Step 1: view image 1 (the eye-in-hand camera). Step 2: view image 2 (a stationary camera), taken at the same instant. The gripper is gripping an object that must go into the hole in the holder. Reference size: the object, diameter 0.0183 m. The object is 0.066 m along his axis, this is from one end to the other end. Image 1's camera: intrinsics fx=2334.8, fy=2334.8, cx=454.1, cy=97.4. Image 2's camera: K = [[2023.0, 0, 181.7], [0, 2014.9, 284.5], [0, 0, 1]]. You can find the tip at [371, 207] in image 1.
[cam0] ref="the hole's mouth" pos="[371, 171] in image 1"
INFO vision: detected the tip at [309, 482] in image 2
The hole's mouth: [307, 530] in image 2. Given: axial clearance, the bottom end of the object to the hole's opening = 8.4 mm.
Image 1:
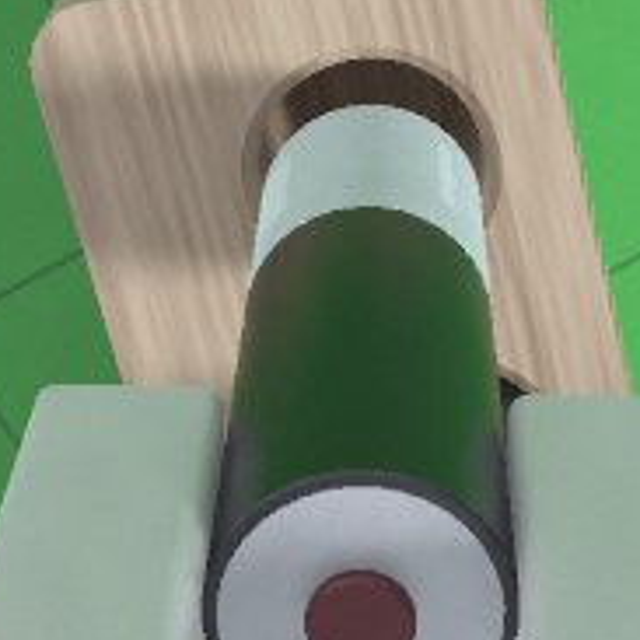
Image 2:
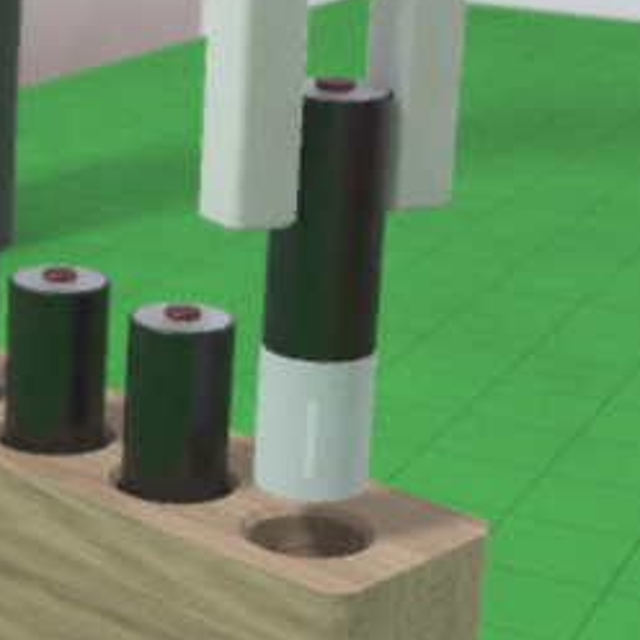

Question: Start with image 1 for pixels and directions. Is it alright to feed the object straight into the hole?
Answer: Yes. It's lined up and straight, so slide it straight in.
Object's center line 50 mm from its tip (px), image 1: [364, 491]
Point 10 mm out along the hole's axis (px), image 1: [369, 212]
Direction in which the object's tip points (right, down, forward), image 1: [-0.02, -0.32, 0.95]
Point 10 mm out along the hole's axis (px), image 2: [311, 473]
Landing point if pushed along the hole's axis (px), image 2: [306, 530]
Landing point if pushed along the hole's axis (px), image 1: [373, 172]
